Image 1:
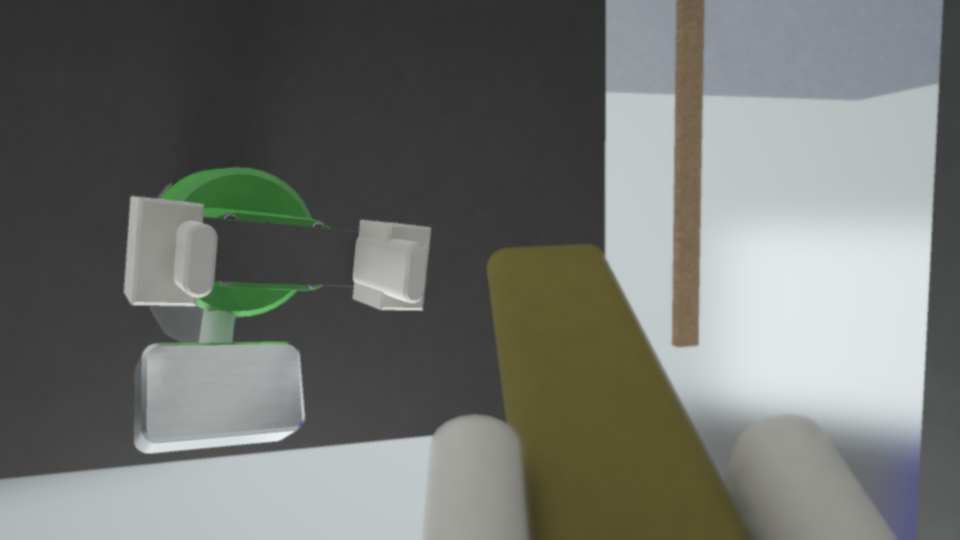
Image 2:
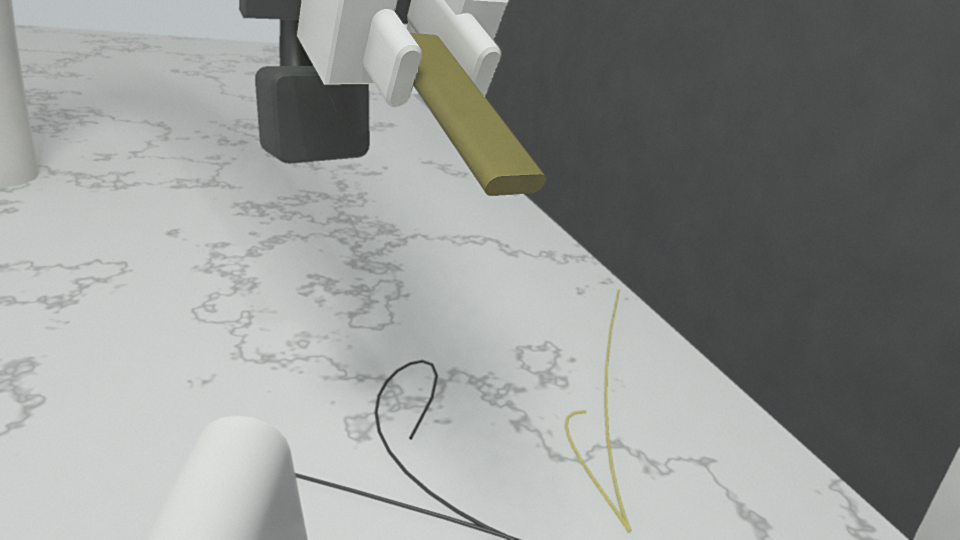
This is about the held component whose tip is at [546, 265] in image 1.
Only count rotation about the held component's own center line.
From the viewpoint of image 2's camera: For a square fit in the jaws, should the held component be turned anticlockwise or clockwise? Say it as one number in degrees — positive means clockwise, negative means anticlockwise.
-1.9
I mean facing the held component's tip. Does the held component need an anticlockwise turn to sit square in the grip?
yes
